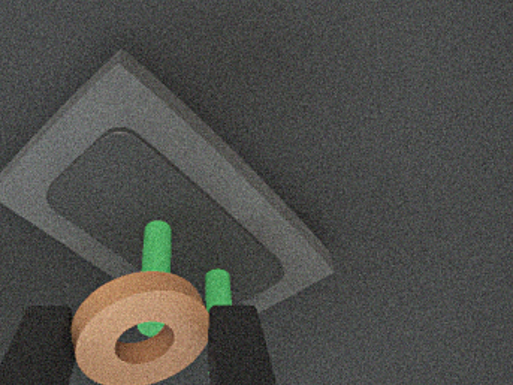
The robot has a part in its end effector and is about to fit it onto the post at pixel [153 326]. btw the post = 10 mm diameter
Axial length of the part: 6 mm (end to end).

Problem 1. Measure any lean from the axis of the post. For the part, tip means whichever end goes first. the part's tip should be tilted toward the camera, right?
yes

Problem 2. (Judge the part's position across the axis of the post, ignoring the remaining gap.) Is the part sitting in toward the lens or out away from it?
in

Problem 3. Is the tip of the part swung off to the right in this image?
No.

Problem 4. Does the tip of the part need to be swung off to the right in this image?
Yes.

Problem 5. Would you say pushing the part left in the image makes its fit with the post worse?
Yes

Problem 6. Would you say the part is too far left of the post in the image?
Yes
